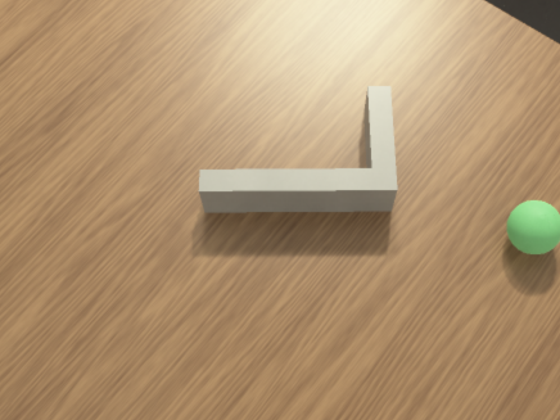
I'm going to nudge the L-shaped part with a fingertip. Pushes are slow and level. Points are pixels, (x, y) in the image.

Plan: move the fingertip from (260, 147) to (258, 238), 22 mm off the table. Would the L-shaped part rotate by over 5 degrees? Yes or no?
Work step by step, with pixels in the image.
In the image, it goes mostly down.
The center of mass is at (325, 173). Projected to the push's height, it's at (325, 168).
The push's line passes left of the center of mass.
Pushing down, left of the center of mass, turns it counterclockwise.
Answer: Yes
